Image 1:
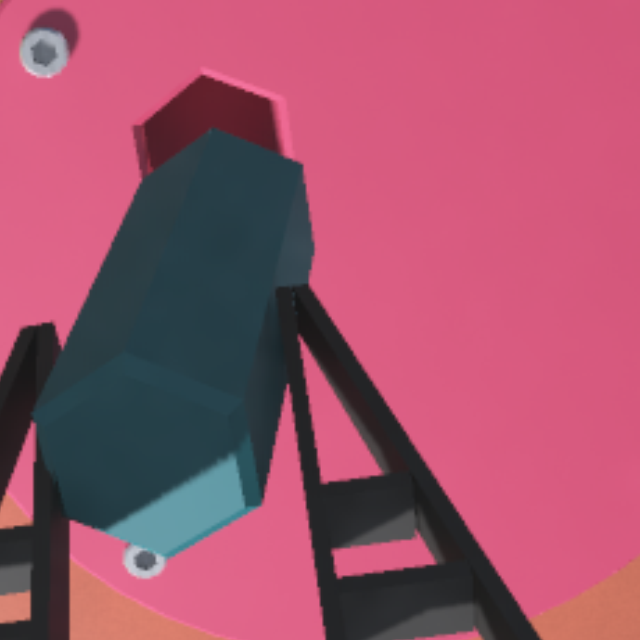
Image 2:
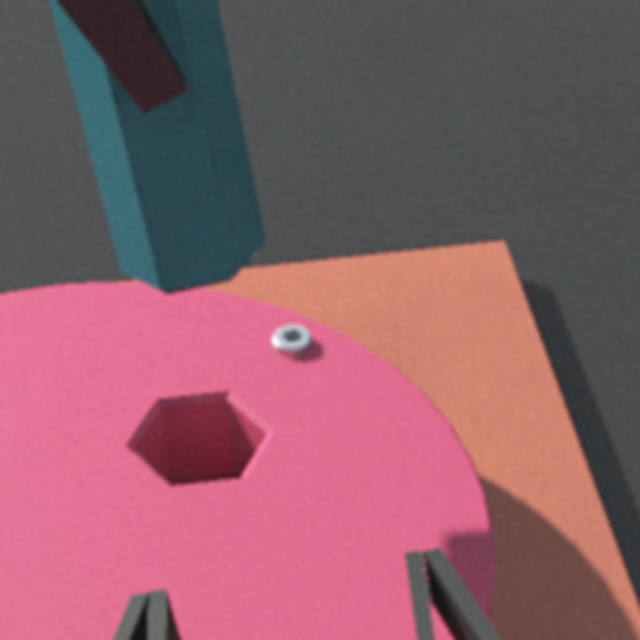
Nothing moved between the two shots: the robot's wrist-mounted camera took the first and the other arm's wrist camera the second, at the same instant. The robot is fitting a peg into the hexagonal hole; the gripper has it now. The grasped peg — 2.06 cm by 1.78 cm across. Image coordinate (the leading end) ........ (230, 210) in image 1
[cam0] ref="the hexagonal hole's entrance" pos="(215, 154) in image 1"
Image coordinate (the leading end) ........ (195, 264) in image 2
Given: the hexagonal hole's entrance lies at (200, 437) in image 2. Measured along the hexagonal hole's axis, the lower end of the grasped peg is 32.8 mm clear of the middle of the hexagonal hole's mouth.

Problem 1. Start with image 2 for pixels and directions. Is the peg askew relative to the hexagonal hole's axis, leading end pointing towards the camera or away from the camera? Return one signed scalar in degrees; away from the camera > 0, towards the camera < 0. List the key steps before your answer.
If it were straight, the peg would be seen about 53° from end-on
It's seen about 66° from end-on
Its rear end leans 66 - 53 = 13° away from the camera, so its leading end points towards the camera
Answer: -13
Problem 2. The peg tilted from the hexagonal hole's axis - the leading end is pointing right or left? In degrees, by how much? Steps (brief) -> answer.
Leading end at (195, 264)
20 mm back along its center line: (163, 127)
If it were straight, that would be at (185, 140)
The difference has a component of 20.2 px left
At about 7.63 px/mm, that's 20.2 / 7.63 = 2.6 mm
Its rear end leans asin(2.6 / 20) = 7° that way, so its leading end points right
Answer: right, 7 degrees
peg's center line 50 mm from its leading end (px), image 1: (146, 461)
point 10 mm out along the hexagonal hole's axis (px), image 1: (219, 173)
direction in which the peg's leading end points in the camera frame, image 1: [0.17, -0.50, 0.85]
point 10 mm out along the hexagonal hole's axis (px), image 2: (195, 388)
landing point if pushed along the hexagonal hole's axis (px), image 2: (210, 436)
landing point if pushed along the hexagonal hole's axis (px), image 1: (214, 142)
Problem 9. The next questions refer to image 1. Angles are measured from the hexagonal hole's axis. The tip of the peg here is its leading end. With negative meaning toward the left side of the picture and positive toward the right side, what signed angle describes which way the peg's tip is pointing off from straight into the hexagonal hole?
+11°
